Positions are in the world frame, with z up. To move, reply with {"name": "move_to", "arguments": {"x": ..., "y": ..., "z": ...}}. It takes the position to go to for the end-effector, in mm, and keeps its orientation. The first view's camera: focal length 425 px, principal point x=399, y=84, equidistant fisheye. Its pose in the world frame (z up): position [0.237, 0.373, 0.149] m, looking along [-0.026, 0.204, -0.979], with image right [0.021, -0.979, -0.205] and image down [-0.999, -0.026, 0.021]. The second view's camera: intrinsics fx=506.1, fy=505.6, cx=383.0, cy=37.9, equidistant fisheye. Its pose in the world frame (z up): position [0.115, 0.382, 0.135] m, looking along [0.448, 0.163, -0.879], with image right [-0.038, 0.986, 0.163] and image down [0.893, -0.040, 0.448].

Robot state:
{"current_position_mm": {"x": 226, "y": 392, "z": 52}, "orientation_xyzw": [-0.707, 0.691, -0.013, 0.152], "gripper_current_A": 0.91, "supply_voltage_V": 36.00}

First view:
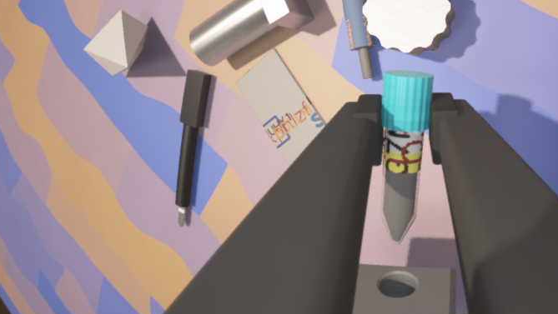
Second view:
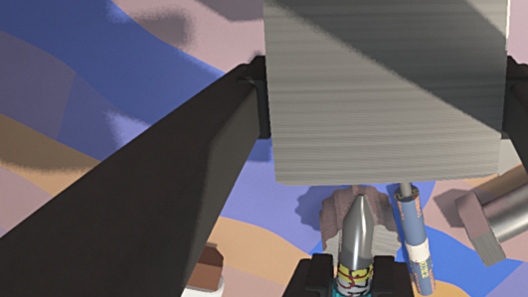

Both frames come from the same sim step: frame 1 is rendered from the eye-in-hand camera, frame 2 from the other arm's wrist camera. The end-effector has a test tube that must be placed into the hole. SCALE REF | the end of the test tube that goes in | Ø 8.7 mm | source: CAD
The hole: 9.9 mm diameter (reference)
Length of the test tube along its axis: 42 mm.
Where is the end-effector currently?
{"x": 226, "y": 392, "z": 52}
